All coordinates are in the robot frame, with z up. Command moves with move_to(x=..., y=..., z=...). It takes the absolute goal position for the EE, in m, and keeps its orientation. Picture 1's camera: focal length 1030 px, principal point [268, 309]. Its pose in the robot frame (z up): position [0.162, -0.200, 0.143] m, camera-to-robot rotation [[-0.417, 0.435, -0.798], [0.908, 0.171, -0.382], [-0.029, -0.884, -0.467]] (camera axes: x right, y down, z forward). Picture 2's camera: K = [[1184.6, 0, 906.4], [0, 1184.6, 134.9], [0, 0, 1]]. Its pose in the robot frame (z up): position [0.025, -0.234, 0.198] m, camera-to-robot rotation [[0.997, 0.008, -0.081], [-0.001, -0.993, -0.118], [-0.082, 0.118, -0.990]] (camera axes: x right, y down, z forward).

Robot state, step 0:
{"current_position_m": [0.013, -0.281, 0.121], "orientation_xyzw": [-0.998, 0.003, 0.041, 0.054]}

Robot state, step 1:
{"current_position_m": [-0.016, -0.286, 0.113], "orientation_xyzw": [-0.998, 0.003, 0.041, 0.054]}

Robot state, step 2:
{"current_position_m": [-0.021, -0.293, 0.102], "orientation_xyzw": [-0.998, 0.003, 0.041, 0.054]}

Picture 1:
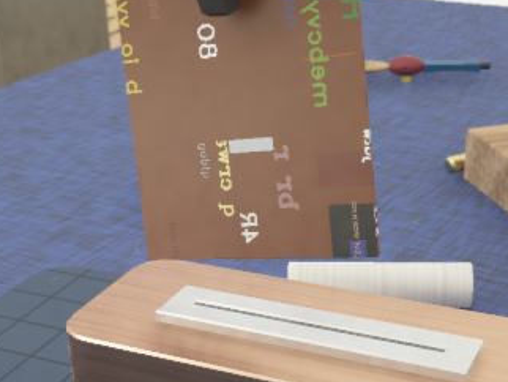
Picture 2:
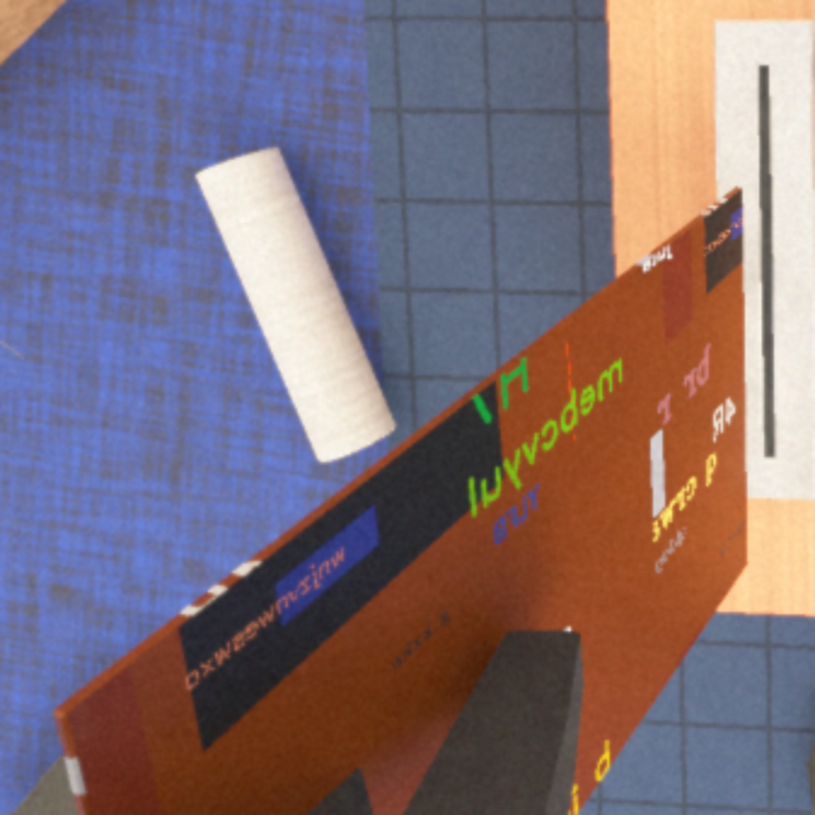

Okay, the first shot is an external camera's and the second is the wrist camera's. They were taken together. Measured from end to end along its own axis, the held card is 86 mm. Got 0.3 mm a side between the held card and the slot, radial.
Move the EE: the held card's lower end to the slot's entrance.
move_to(x=-0.020, y=-0.280, z=0.090)
